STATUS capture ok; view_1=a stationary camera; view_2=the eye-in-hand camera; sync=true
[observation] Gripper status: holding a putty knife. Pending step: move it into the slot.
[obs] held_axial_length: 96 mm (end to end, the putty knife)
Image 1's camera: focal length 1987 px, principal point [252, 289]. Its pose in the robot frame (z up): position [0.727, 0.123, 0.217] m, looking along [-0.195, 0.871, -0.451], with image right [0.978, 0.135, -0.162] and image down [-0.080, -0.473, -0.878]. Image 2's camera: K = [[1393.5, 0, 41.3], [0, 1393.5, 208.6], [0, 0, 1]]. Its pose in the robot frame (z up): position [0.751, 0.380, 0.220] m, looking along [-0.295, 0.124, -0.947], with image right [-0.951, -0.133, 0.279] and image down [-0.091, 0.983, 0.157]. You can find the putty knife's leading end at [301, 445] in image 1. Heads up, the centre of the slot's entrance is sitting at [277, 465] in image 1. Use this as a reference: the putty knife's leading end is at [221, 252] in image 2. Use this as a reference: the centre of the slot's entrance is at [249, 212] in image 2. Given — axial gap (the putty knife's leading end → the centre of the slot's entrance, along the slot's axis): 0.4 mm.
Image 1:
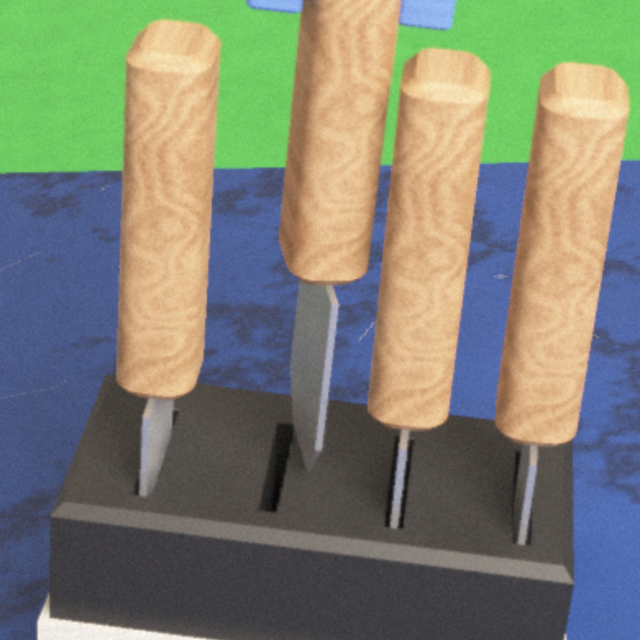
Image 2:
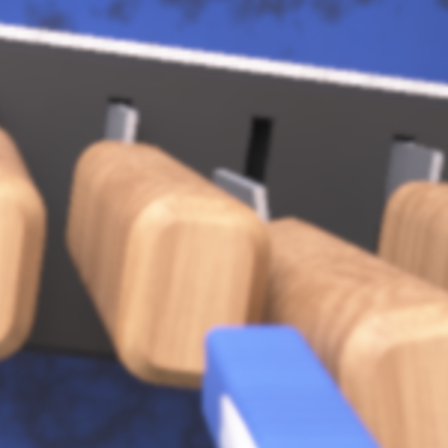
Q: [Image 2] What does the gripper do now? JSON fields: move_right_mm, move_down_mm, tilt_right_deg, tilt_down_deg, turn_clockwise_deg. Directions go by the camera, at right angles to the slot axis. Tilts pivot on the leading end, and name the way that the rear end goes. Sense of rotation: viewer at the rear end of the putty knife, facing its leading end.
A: {"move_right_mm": 4.1, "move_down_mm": -5.8, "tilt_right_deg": 1, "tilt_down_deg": 2, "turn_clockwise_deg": 16}
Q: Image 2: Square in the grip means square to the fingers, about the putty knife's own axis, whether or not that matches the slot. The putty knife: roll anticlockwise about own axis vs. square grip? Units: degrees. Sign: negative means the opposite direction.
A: +9
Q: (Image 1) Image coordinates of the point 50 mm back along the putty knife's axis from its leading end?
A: [329, 187]
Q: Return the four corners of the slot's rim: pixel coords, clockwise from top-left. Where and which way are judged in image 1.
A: [278, 421], [295, 423], [276, 512], [258, 509]
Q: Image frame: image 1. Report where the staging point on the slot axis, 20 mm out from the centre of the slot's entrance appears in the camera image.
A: [285, 363]
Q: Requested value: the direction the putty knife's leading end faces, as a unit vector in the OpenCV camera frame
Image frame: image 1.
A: [-0.08, 0.86, 0.51]
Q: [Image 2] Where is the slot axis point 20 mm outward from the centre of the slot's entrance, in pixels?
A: [281, 233]
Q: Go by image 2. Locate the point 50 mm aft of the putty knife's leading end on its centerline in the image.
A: [299, 314]
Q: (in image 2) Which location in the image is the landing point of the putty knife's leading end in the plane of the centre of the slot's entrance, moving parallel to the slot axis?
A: [220, 252]
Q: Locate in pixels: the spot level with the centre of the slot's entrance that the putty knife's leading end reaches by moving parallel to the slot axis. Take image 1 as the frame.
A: [301, 447]
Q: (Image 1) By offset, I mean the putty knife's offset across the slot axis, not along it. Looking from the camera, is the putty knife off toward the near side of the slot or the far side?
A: Far side
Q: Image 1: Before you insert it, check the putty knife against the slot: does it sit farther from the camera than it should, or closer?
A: Farther
